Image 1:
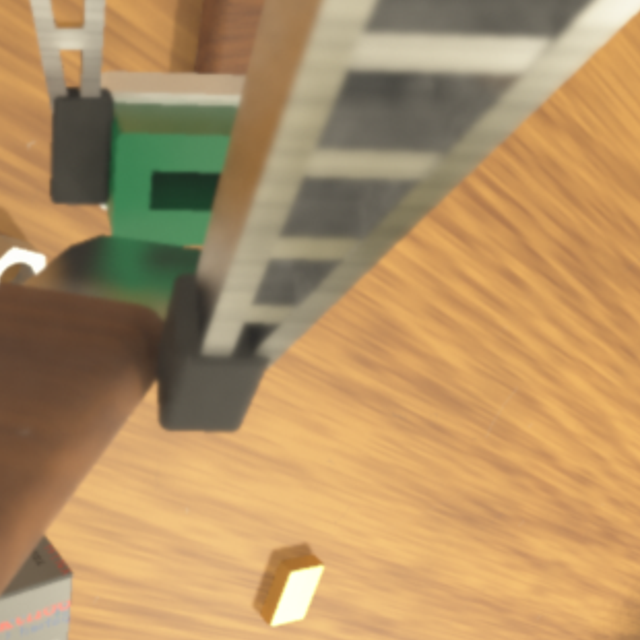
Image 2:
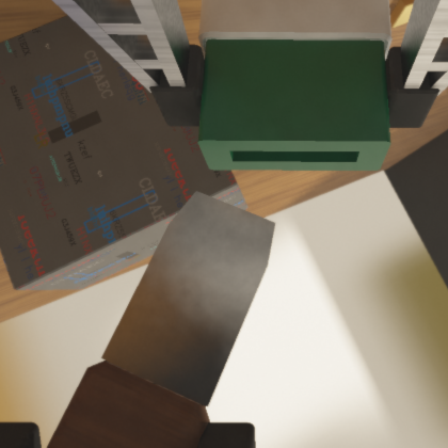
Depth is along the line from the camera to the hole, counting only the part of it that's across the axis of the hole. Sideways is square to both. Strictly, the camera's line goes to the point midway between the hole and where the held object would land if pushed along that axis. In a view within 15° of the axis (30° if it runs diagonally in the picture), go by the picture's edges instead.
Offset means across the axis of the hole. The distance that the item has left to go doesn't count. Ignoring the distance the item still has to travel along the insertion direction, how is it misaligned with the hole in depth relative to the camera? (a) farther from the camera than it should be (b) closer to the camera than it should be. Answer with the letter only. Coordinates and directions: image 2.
a

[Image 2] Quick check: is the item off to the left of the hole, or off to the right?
It's off to the left.

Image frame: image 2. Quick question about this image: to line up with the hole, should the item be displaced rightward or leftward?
It should be displaced rightward.

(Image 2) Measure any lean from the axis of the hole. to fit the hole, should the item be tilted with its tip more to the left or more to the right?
left

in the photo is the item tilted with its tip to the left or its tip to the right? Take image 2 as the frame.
right
